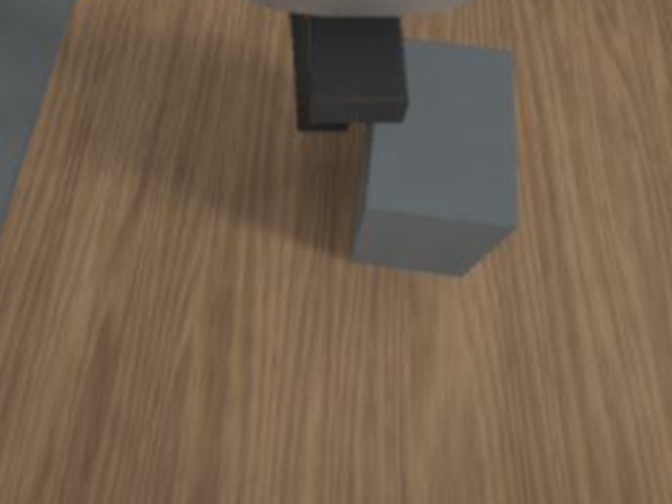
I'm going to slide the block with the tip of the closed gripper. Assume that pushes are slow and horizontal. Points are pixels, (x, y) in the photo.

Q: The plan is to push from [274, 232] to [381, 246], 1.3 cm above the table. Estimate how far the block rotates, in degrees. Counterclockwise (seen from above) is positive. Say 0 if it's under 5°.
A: 25
